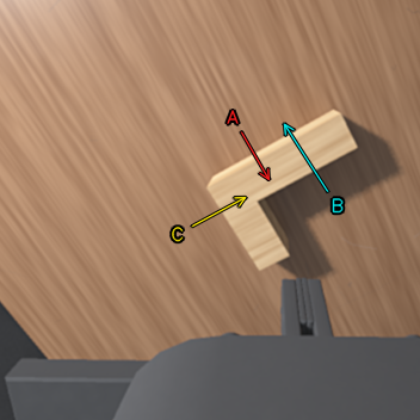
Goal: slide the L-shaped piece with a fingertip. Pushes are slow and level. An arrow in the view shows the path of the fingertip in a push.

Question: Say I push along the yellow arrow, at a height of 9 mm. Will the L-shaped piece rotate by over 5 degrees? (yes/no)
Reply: no

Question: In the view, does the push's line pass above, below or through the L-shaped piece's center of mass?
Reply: Through it

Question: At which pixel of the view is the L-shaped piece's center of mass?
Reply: (273, 184)

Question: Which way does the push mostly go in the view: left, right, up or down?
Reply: right

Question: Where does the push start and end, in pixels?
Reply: From (192, 226) to (245, 197)
